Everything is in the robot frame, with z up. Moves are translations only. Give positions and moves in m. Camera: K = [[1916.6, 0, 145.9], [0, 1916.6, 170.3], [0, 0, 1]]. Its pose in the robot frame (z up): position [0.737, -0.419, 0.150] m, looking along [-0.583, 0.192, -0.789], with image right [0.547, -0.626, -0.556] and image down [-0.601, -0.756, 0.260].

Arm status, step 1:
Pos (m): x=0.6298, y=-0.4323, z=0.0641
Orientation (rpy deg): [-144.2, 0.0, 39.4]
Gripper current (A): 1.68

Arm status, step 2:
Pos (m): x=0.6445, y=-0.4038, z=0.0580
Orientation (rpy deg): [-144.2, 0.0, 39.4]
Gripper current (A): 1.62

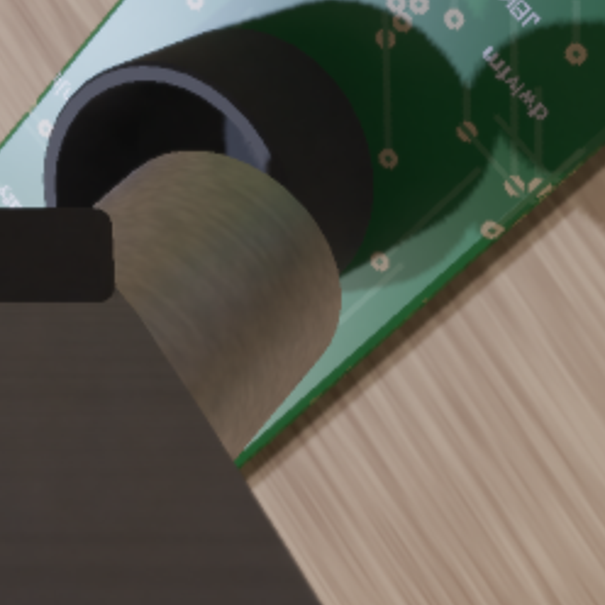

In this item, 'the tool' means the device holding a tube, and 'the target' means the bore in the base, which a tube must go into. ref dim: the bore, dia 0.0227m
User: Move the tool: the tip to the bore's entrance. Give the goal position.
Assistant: x=0.6366, y=-0.3950, z=0.0484

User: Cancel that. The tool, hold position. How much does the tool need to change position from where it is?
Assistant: x=0.0000, y=0.0000, z=0.0000

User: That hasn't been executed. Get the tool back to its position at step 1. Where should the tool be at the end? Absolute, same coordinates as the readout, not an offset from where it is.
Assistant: x=0.6298, y=-0.4323, z=0.0641

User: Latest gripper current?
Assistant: 1.62 A
